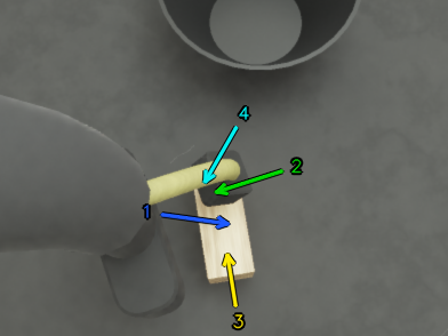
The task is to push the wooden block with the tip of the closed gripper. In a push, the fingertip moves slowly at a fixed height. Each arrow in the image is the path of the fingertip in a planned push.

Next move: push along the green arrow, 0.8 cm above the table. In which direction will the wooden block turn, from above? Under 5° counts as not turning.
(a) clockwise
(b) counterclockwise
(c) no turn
b
